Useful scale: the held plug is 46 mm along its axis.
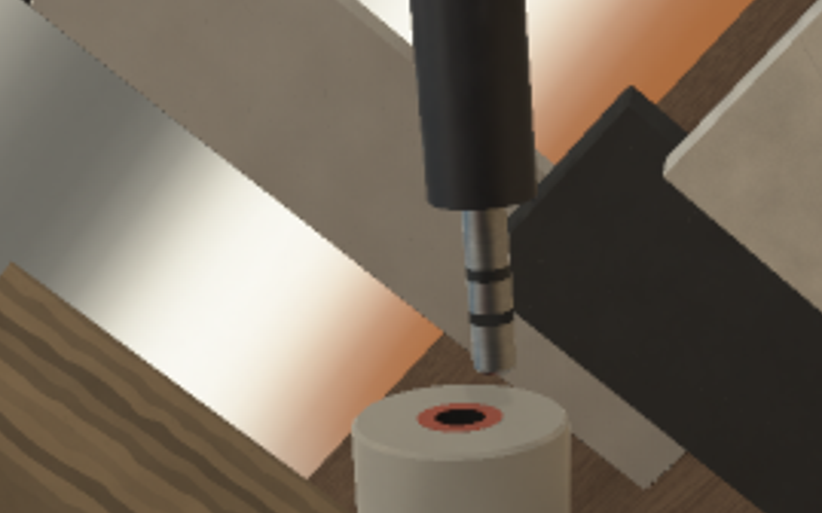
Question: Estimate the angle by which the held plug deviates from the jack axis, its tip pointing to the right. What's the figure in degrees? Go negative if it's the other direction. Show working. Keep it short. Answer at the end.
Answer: Tip at (495, 370)
20 mm back along its center line: (476, 117)
If it were straight, that would be at (487, 115)
The difference has a component of 11.1 px to the left
At about 13.31 px/mm, that's 11.1 / 13.31 = 0.8 mm
Its back end leans asin(0.8 / 20) = 2° that way, so its tip points to the right
Answer: 2

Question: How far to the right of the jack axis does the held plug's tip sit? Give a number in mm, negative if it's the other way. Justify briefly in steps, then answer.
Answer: Tip at (495, 370), jack at (459, 417)
Gap along the axis ≈ 4.1 mm
Pushed straight in, it lands at (497, 419)
Its miss has a component of 37.3 px to the right
Scale that way ≈ 12.39 px/mm
Offset = 37.3 / 12.39 = 3.0 mm
Answer: 3.0

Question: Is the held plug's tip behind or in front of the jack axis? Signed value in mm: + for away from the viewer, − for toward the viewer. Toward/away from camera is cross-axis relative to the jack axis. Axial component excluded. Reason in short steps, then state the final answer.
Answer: Tip at (495, 370), jack at (459, 417)
Gap along the axis ≈ 4.1 mm
Pushed straight in, it lands at (497, 419)
Its miss has a component of 3.3 px toward the viewer
Scale that way ≈ 4.13 px/mm
Offset = 3.3 / 4.13 = 0.8 mm
Answer: -0.8

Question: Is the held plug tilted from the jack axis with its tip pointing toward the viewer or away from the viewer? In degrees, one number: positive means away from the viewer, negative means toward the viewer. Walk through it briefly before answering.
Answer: Tip at (495, 370)
20 mm back along its center line: (476, 117)
If it were straight, that would be at (487, 115)
The difference has a component of 0.6 px toward the viewer
At about 2.6 px/mm, that's 0.6 / 2.6 = 0.2 mm
Its back end leans asin(0.2 / 20) = 1° that way, so its tip points away from the viewer
Answer: 1
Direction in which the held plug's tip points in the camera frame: [0.07, 0.89, 0.45]
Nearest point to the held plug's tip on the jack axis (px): (457, 369)
